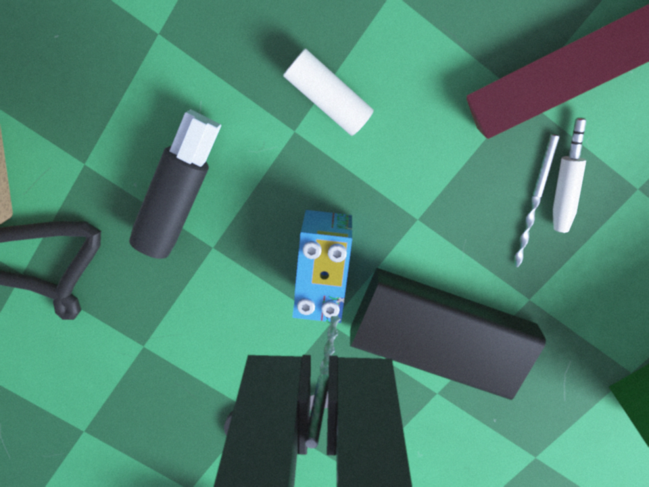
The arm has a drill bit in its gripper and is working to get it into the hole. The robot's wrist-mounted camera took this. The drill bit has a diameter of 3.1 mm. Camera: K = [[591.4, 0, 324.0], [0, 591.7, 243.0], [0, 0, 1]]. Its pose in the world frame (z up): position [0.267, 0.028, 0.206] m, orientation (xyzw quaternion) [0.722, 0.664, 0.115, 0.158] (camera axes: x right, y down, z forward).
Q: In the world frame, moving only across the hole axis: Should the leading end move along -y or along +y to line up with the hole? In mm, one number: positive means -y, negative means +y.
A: 4.8

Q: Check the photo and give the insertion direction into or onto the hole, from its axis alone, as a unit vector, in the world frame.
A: [0.00, 0.00, -1.00]

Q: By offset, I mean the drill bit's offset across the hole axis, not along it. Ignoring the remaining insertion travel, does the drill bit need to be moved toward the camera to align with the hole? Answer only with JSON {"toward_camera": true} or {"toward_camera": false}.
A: {"toward_camera": false}

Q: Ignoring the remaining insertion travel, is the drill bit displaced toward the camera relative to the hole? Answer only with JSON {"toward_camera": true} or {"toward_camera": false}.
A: {"toward_camera": true}

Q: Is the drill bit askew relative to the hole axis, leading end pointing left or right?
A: right

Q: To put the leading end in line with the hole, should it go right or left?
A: left

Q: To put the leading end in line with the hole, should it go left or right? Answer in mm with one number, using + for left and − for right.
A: 4.6

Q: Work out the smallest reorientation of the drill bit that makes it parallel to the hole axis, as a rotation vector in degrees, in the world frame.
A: [-5, -3, 0]

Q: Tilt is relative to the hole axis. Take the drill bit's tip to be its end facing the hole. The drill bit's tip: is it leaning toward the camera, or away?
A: toward

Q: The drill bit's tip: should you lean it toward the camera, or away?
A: away
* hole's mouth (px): (324, 275)
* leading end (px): (335, 317)
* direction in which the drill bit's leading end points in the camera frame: [0.12, -0.44, 0.89]
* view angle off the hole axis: 26°
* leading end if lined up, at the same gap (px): (319, 322)
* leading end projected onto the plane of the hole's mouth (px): (338, 271)
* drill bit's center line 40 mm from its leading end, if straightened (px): (330, 404)
